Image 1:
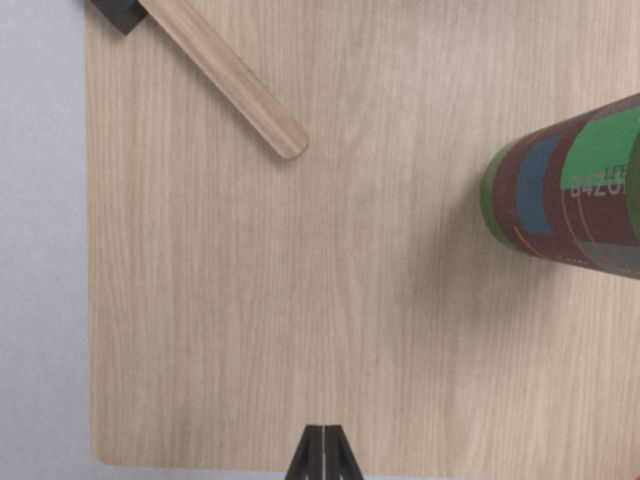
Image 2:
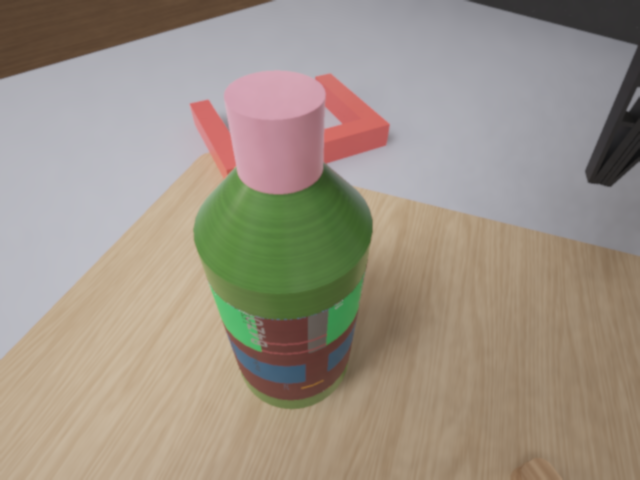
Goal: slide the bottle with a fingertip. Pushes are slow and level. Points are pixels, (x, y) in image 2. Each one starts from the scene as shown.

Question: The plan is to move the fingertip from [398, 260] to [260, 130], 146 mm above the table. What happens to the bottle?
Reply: It starts to tip over.

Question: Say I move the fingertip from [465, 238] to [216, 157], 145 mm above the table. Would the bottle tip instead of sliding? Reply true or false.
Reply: true
